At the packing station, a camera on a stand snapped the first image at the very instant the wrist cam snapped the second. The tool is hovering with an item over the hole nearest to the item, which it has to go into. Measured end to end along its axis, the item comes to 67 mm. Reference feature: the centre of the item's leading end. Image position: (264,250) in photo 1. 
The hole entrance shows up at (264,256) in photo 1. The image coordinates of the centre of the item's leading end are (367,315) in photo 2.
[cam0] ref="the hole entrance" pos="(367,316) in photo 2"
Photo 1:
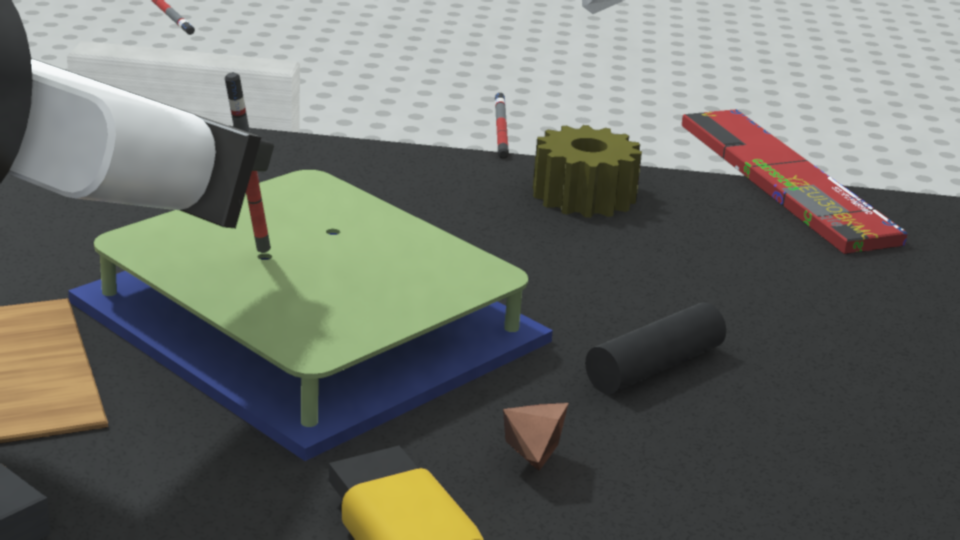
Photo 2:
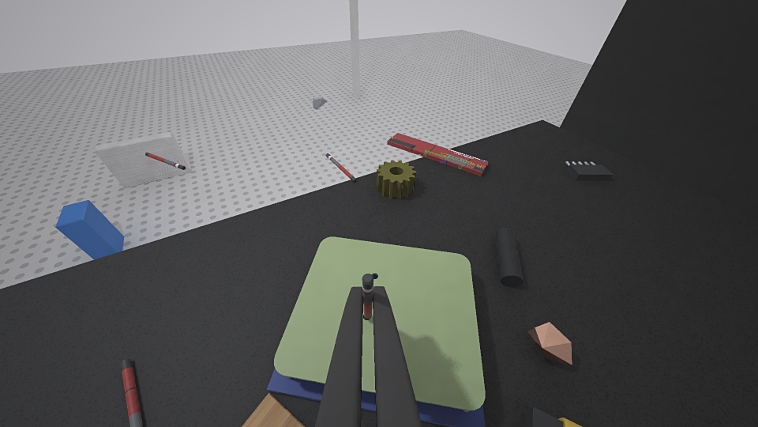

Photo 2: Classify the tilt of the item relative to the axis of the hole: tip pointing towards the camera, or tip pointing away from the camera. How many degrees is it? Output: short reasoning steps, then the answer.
If it were straight, the item would be seen about 25° from end-on
It's seen about 12° from end-on
Its back end leans 25 - 12 = 13° towards the camera, so its tip points away from the camera
=> away, 13°
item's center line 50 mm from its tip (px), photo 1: (240,121)
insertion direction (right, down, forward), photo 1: [-0.06, 0.89, 0.46]
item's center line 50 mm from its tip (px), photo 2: (367,290)
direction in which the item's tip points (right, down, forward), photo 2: [-0.04, 0.55, 0.84]
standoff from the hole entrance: 2.9 mm
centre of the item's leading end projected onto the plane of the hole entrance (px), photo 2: (367,317)
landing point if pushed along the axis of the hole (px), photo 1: (264,258)
